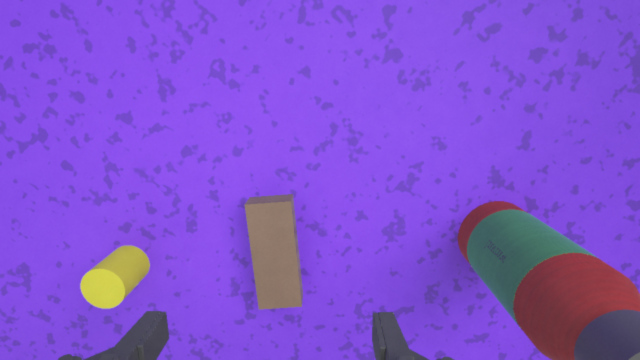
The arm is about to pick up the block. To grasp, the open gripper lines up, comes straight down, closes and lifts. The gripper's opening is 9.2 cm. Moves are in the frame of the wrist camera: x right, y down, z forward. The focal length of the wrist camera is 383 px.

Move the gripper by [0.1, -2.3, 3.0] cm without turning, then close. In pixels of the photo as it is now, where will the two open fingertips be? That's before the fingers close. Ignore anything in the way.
[191, 259] and [365, 259]

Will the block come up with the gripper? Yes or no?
No

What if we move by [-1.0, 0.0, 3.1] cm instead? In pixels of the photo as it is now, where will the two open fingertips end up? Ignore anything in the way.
[172, 302] and [345, 303]

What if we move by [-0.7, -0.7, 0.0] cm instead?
[153, 310] and [357, 311]

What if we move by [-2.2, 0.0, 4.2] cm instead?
[159, 297] and [323, 298]

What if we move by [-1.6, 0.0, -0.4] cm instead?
[128, 328] and [337, 329]

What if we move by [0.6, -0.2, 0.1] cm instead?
[182, 319] and [384, 320]
